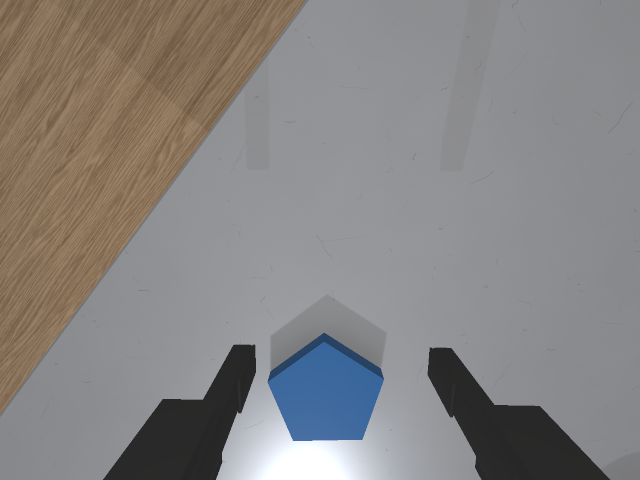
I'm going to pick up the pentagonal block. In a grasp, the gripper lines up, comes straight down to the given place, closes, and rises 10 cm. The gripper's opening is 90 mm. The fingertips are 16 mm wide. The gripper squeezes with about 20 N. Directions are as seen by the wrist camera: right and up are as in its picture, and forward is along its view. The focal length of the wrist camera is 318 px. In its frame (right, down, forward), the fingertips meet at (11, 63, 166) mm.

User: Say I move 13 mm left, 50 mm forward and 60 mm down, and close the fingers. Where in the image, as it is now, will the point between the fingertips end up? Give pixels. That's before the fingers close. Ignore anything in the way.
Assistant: (316, 420)

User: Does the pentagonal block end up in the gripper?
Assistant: Yes
